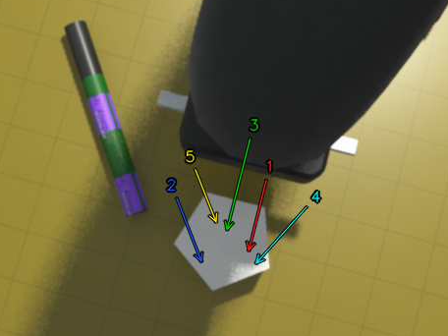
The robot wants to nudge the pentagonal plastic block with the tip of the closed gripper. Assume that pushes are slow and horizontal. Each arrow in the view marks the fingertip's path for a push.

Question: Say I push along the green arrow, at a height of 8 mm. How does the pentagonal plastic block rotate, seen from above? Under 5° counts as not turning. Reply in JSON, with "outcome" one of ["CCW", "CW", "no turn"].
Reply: {"outcome": "no turn"}
